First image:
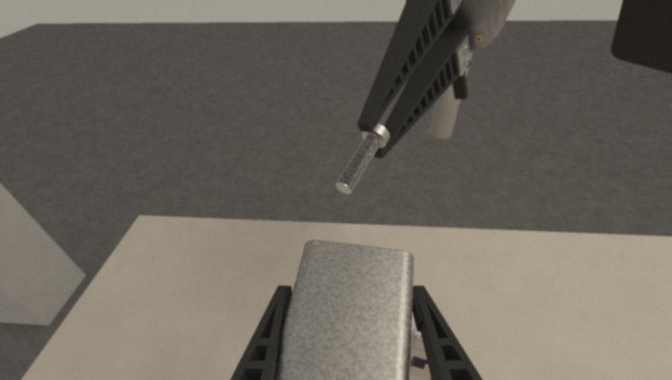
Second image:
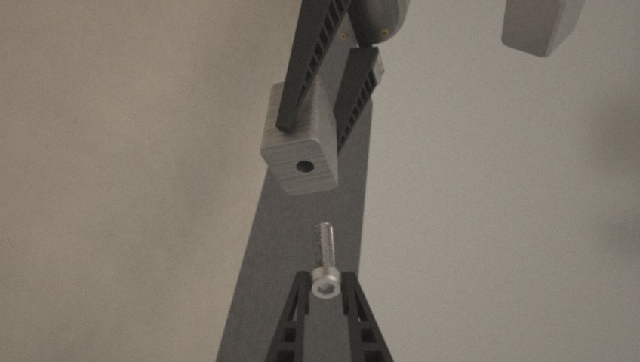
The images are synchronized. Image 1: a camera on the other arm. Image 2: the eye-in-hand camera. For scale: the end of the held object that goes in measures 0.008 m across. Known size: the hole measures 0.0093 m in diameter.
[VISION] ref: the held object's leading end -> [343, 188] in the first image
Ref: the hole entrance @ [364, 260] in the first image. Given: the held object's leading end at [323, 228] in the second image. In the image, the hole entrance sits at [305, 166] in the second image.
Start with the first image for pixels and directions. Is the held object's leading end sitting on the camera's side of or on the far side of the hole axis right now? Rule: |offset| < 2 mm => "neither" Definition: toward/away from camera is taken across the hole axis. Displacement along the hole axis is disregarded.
camera's side
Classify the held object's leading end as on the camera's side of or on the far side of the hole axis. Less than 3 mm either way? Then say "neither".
camera's side
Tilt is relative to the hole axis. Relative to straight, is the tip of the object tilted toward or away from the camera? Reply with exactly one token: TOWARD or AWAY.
AWAY
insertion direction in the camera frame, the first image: [-0.17, 0.78, -0.60]
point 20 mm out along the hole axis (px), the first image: [370, 217]
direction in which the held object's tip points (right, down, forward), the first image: [-0.49, 0.77, -0.40]
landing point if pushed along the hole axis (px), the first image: [330, 248]
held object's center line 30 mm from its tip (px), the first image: [373, 139]
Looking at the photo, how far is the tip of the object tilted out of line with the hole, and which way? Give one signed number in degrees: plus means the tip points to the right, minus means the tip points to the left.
-19°
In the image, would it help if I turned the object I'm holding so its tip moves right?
Yes
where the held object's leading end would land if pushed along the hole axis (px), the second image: [324, 180]
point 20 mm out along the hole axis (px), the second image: [303, 199]
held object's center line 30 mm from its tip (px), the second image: [325, 277]
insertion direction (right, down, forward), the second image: [0.01, -0.78, 0.62]
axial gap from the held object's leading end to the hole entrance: 29.4 mm
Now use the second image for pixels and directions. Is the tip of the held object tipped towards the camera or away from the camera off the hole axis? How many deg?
away, 22 degrees
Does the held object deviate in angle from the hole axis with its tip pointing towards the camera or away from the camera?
away
